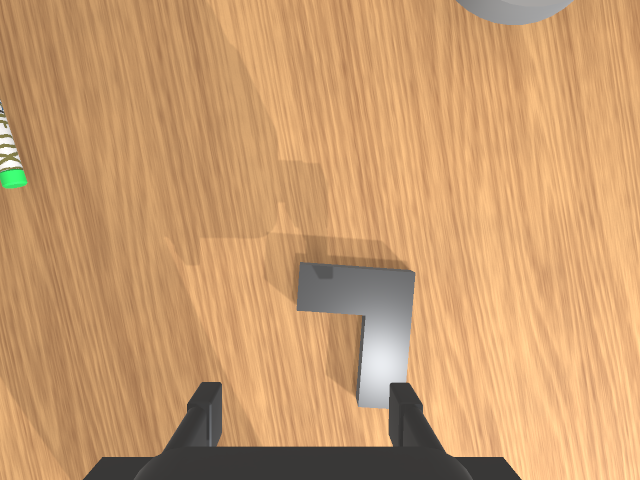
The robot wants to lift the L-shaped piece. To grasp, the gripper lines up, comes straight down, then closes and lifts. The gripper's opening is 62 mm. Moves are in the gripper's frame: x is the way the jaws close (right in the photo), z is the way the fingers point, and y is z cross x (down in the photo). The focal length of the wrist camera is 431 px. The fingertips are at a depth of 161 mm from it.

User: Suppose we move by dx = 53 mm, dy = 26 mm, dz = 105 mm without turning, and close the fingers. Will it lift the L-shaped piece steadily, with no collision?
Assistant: No
